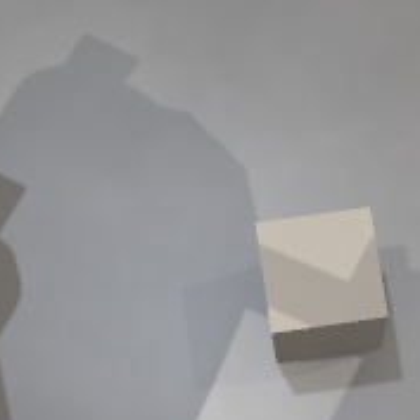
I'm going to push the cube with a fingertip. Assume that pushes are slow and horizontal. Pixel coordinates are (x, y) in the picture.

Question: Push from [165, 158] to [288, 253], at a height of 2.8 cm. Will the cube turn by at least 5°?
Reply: No
